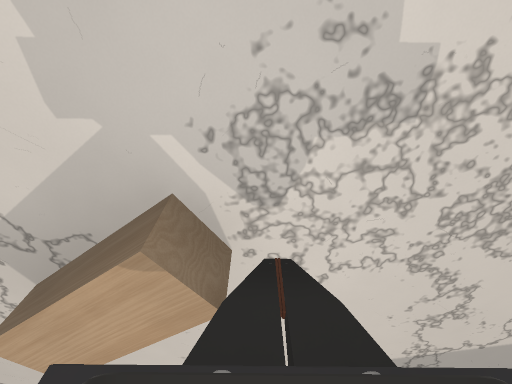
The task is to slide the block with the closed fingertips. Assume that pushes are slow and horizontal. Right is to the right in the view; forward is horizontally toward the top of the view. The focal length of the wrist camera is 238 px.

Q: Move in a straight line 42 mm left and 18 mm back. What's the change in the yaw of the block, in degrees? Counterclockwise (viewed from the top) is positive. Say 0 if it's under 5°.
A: 0

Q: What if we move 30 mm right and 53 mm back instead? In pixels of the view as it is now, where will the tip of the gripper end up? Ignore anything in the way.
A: [326, 327]

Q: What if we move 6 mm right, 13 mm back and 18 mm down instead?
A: [284, 252]

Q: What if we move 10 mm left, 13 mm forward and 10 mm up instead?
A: [252, 257]
